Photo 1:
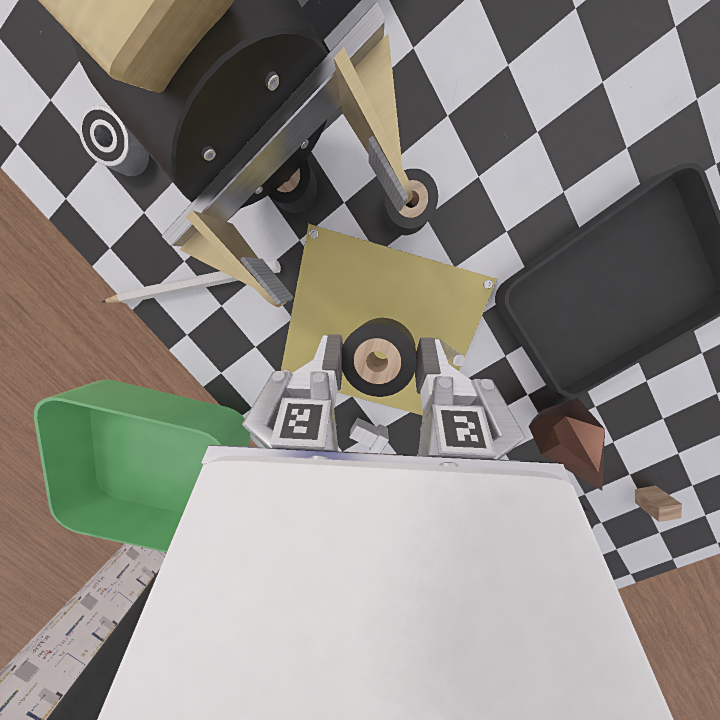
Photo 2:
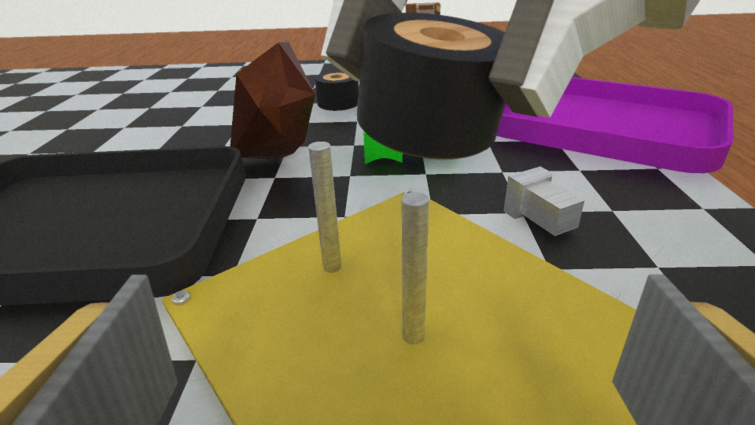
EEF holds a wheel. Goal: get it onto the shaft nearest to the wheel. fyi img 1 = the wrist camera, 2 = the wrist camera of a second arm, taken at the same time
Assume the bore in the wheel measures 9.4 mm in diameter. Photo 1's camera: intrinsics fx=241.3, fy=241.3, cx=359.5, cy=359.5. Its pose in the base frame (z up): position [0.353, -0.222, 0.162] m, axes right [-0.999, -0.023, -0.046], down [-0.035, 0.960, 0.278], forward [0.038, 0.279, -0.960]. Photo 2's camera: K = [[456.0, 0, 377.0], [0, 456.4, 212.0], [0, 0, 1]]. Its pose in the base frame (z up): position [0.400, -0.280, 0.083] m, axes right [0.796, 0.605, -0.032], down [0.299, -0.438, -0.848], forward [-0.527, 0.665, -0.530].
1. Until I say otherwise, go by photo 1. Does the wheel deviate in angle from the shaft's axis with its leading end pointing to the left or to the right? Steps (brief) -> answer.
Leading end at (382, 349)
20 mm back along its center line: (377, 361)
If it were straight, that would be at (384, 361)
The difference has a component of 7.5 px to the left
At about 2.34 px/mm, that's 7.5 / 2.34 = 3.2 mm
Its back end leans asin(3.2 / 20) = 9° that way, so its leading end points to the right
=> Right

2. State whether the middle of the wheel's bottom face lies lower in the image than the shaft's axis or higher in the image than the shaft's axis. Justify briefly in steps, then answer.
Leading end at (382, 349), shaft at (384, 339)
Gap along the axis ≈ 19.8 mm
Pushed straight on, it lands at (381, 341)
Its miss has a component of 2.2 px toward the bottom of the picture
Scale that way ≈ 1.68 px/mm
Offset = 2.2 / 1.68 = 1.3 mm
=> Lower

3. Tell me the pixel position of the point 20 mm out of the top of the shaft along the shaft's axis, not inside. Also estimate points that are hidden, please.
(386, 347)

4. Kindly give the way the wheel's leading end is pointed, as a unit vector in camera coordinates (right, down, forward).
[0.20, -0.28, 0.94]

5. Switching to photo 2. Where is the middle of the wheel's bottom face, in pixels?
(425, 125)

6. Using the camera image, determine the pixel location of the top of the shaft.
(415, 198)

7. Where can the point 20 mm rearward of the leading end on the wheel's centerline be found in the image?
(441, 38)

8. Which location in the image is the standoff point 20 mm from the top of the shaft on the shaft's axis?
(416, 125)

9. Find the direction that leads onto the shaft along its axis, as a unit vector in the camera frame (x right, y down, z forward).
[0.03, 0.85, 0.53]

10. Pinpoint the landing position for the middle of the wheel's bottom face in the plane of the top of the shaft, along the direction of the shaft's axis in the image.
(423, 198)

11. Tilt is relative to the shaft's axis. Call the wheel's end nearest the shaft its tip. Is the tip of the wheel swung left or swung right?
It's swung left.

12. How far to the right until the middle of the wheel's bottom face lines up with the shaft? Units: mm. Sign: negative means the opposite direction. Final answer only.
-2.2

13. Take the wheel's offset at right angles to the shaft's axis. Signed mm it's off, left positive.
-2.2 mm
